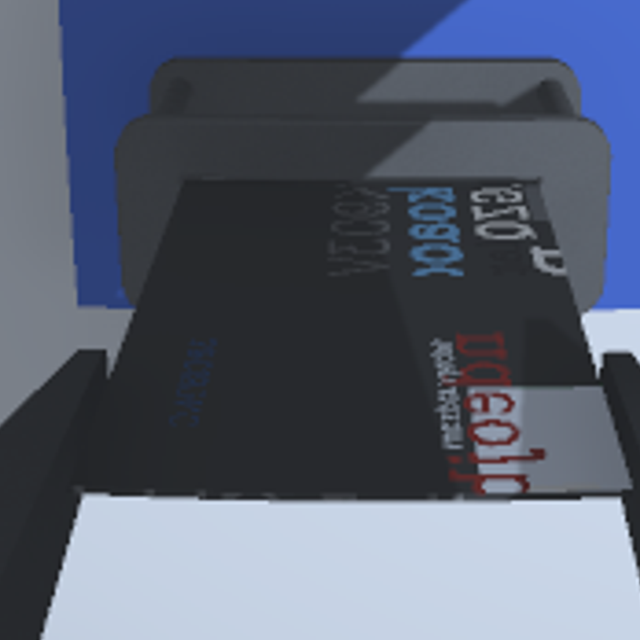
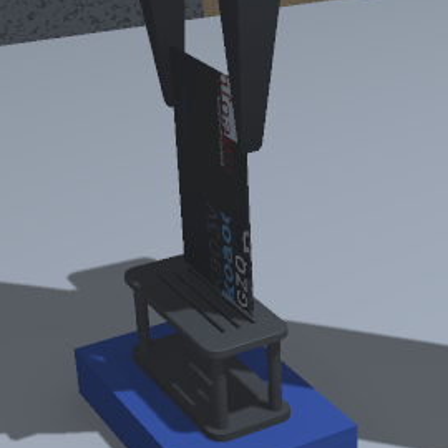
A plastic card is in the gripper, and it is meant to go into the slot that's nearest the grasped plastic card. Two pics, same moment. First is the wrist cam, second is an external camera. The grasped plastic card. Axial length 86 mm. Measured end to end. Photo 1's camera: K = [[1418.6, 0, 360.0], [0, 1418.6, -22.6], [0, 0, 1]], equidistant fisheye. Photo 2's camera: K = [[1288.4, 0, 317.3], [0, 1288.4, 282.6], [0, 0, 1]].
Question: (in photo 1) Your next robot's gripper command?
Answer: It's lined up and straight, so slide it straight in.
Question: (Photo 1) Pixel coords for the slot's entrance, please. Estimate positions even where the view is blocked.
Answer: (360, 183)
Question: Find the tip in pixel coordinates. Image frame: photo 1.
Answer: (360, 189)
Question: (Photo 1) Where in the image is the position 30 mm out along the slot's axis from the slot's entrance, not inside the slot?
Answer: (357, 260)
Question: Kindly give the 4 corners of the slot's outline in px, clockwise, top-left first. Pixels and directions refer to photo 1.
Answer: (188, 178), (532, 178), (532, 187), (188, 186)
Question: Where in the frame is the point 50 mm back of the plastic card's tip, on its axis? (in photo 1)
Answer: (355, 334)
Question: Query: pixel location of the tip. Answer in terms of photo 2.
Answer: (217, 287)
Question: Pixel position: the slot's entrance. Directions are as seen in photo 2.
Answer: (218, 292)
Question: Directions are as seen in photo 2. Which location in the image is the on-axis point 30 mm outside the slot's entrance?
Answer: (213, 219)
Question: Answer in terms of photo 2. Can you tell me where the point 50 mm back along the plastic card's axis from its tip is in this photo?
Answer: (210, 162)
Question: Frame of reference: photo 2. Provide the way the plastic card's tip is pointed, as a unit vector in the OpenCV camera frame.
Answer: [0.02, 0.89, 0.46]
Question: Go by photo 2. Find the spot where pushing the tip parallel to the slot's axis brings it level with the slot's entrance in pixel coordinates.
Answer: (218, 293)
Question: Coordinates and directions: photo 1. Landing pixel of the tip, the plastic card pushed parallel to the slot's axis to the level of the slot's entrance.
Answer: (360, 184)
